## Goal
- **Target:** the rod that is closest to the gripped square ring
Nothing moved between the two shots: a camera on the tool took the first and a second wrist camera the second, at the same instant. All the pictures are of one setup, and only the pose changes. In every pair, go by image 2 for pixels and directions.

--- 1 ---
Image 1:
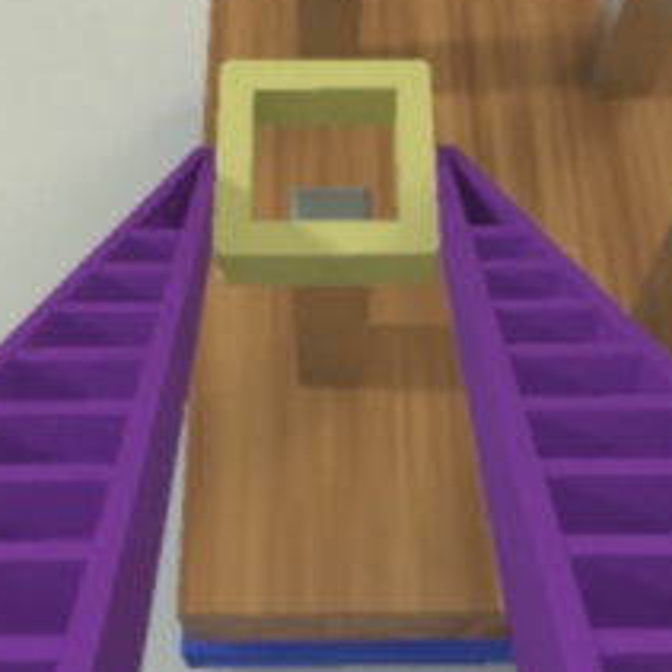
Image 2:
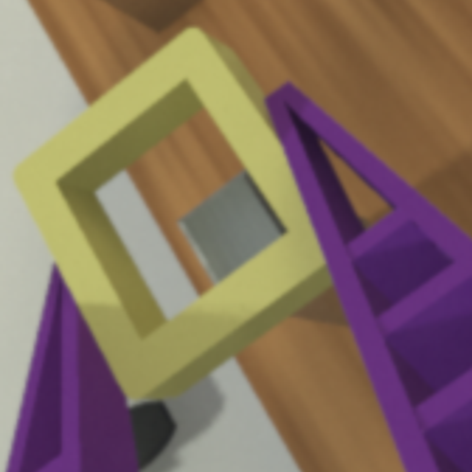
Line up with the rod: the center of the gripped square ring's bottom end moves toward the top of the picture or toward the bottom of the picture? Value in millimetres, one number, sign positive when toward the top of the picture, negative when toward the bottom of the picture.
-0.8
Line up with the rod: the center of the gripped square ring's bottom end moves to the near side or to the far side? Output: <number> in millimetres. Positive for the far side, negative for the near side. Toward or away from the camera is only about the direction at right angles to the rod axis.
-2.1
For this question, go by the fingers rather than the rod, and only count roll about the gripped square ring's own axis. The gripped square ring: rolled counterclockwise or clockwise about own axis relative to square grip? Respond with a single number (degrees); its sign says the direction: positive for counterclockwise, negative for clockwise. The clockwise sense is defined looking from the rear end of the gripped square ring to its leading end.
0

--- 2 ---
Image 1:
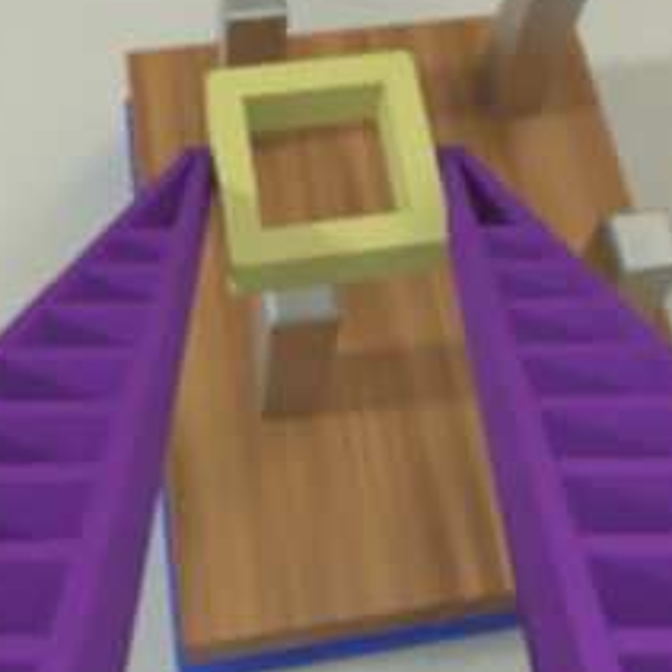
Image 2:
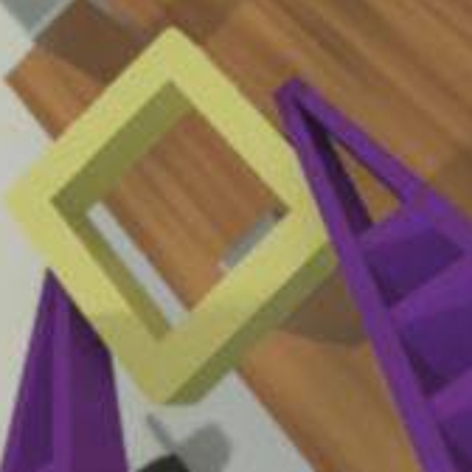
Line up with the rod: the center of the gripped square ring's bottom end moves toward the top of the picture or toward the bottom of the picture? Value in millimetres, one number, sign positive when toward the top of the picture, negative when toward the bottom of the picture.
-1.7
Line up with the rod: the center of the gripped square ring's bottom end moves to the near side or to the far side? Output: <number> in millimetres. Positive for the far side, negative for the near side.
-0.6
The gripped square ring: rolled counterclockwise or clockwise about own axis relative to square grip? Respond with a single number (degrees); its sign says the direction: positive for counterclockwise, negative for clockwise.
9

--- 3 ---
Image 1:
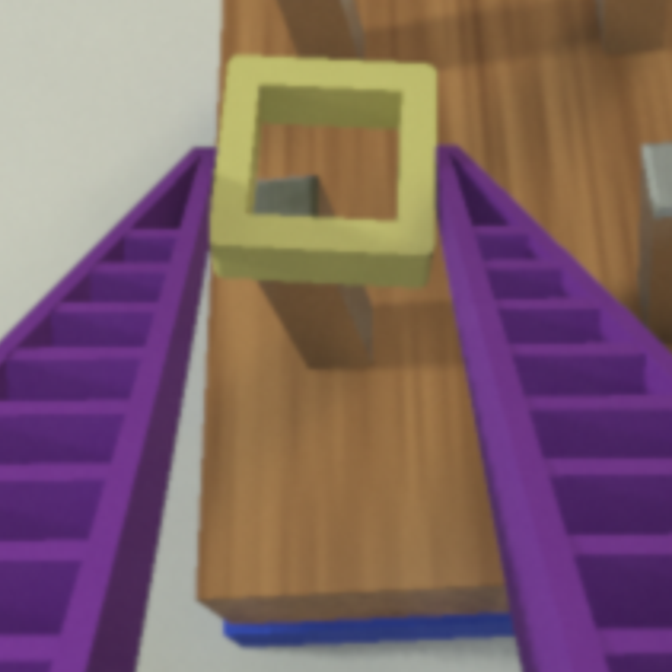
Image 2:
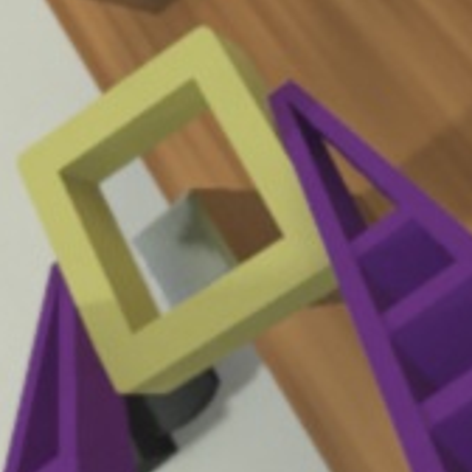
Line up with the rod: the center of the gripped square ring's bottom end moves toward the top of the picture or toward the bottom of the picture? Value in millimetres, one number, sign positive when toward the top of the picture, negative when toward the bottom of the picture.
-4.2
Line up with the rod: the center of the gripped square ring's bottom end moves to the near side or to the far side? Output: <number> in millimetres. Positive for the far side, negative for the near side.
6.2
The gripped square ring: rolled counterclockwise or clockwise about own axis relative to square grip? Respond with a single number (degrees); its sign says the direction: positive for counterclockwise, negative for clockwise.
-4

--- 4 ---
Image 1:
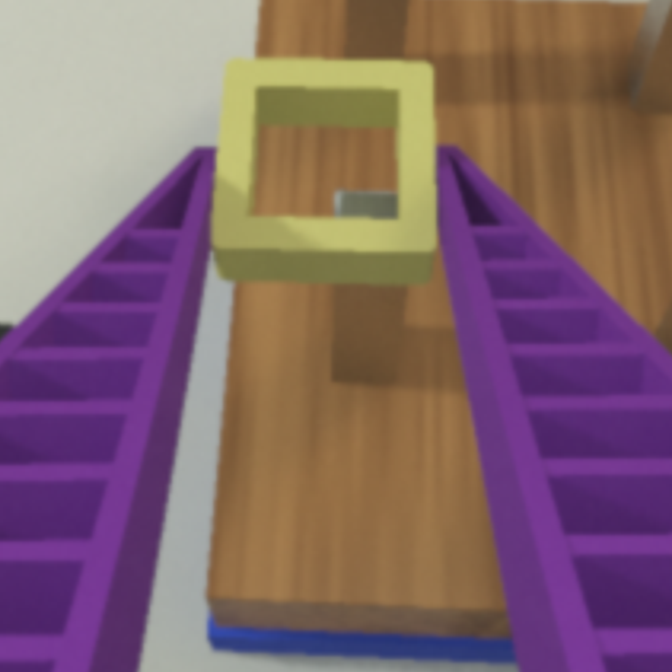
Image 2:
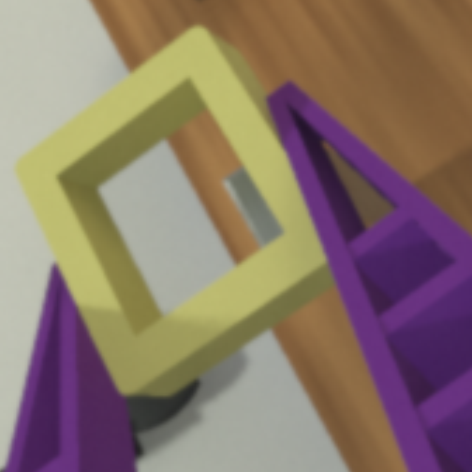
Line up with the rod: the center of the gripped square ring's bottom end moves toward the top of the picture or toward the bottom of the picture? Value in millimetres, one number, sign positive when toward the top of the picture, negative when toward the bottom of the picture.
4.9
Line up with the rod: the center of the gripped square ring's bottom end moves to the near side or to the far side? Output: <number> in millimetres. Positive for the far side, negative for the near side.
-3.8
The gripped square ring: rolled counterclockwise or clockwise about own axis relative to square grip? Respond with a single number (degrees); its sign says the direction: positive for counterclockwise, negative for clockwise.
-2

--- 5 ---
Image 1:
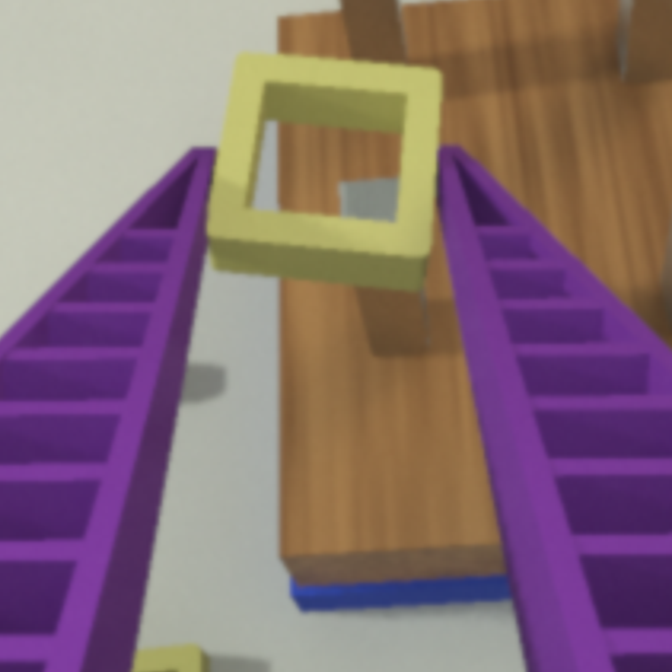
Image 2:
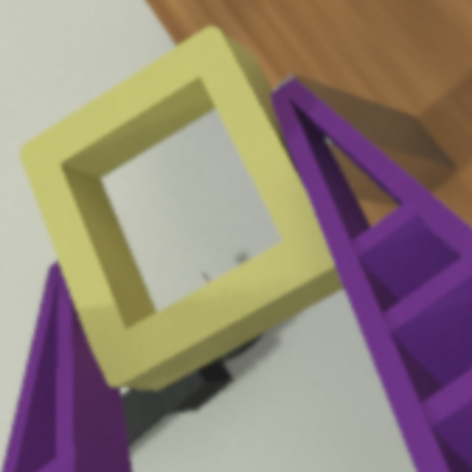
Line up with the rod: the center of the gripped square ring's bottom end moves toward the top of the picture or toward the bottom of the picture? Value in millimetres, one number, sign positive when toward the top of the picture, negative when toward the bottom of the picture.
11.6
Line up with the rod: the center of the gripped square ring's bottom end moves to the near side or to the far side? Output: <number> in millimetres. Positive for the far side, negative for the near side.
7.7
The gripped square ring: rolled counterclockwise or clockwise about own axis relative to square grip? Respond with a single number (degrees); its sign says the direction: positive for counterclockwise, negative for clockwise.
-6

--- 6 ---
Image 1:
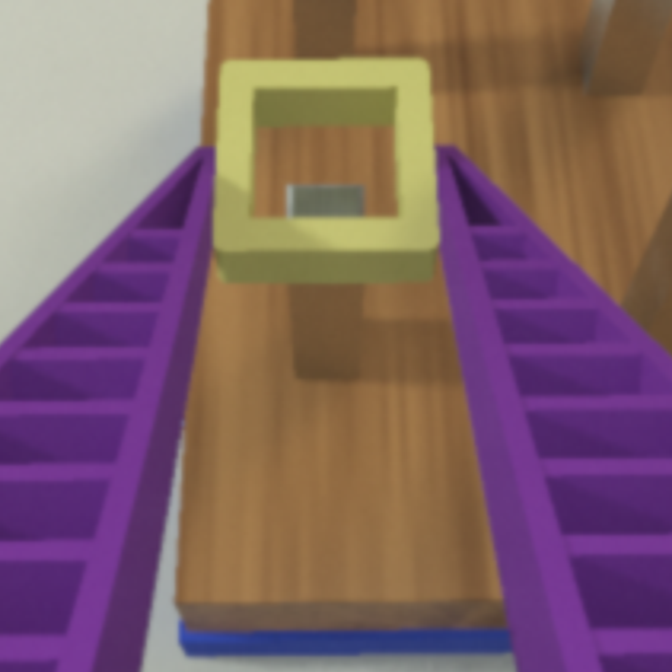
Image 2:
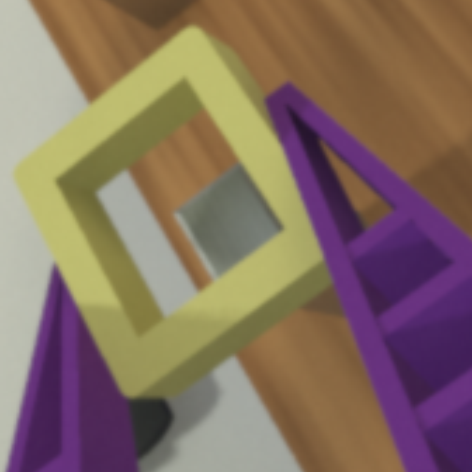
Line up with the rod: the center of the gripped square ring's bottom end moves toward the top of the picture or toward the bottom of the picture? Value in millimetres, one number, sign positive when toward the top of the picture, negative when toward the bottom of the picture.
0.0
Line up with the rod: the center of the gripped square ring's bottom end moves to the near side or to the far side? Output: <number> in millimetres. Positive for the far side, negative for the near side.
0.0
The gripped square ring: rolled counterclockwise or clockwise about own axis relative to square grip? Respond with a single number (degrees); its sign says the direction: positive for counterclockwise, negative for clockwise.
0
